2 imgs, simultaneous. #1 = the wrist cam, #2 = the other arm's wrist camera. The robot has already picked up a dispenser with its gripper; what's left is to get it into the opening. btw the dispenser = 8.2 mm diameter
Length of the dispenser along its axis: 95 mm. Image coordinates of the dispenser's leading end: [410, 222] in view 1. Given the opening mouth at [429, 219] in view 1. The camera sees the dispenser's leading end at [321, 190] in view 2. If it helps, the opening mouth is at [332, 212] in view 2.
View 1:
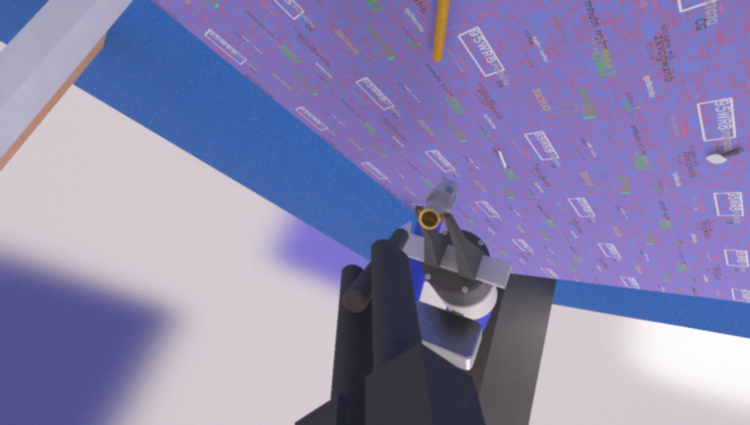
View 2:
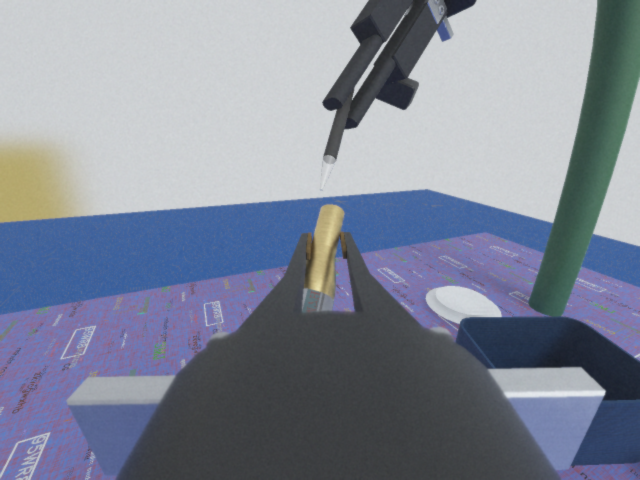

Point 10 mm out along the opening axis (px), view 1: [426, 223]
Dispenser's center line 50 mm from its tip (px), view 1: [387, 254]
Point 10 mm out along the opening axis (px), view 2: [335, 197]
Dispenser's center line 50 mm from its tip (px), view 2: [337, 130]
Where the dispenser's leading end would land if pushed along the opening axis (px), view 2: [315, 208]
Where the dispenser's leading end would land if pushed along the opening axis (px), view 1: [414, 217]
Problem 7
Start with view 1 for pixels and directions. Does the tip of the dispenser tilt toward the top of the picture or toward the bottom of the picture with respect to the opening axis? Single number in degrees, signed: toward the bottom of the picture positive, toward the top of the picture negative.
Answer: -2
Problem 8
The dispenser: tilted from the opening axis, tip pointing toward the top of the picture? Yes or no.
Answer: Yes
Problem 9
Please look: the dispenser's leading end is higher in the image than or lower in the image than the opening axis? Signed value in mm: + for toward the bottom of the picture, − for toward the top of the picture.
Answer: 0
